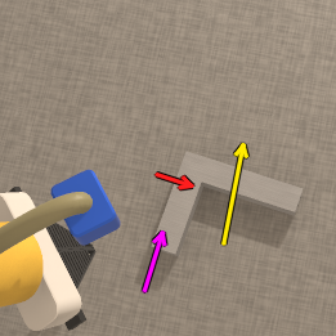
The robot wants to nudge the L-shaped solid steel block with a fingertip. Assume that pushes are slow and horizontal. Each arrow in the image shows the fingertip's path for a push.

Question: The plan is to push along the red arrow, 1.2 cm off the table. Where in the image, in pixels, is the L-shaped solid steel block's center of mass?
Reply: [216, 195]

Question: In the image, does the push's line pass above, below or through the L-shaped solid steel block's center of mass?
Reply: Through it

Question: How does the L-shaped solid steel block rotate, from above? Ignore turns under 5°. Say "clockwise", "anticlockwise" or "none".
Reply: none
